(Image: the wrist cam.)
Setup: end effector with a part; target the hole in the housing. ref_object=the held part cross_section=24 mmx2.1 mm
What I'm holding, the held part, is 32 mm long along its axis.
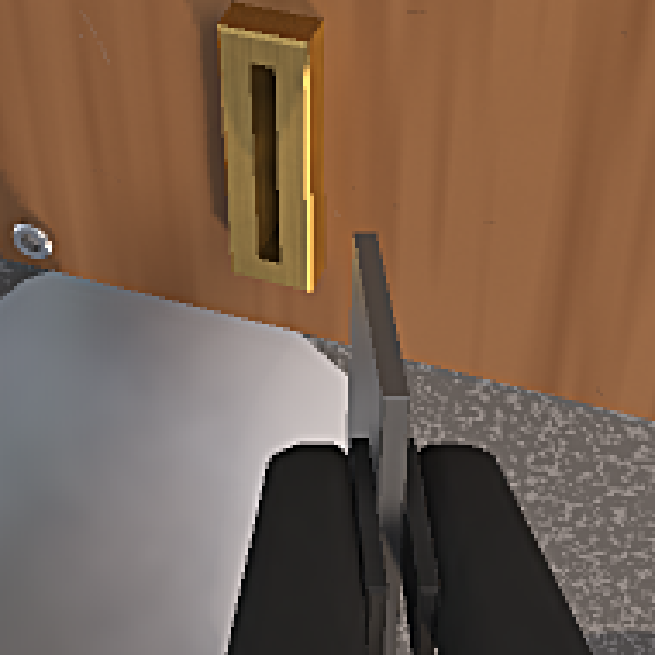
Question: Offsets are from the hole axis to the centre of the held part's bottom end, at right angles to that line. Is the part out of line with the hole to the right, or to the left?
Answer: right

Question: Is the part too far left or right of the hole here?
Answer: right

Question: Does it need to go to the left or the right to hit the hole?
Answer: left

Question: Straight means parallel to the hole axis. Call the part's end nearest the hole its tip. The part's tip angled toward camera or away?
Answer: away

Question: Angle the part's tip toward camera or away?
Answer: toward

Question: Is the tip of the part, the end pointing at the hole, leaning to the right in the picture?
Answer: No

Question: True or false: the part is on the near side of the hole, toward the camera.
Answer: False
